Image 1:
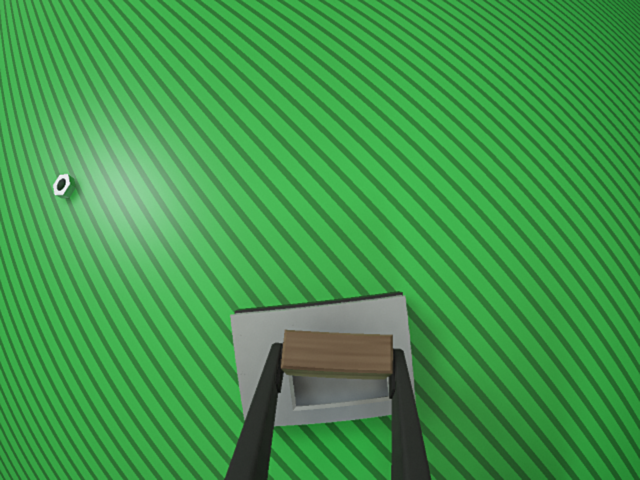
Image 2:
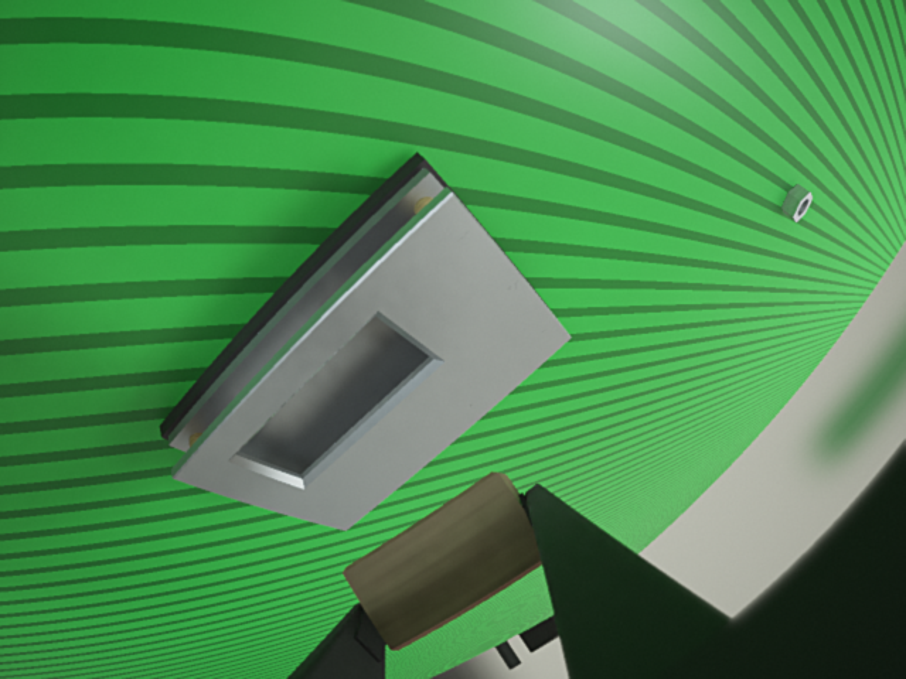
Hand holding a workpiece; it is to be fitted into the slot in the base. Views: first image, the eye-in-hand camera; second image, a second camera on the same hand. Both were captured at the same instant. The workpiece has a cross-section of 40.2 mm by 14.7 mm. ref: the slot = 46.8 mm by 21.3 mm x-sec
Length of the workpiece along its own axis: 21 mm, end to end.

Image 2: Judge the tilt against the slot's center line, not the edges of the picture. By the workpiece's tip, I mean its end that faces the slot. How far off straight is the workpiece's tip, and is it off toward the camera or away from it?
20°, toward the camera
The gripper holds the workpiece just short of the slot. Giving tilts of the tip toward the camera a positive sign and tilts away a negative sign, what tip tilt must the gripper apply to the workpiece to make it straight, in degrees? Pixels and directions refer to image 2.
-20°
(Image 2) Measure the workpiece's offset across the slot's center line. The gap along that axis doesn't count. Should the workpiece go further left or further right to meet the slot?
left
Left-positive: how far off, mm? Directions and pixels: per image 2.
-8.1 mm
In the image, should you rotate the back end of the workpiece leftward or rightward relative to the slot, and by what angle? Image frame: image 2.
Leftward, 7°
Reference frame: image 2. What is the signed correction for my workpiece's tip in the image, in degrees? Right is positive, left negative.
7°
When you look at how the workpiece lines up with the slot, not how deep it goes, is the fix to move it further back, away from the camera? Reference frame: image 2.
No
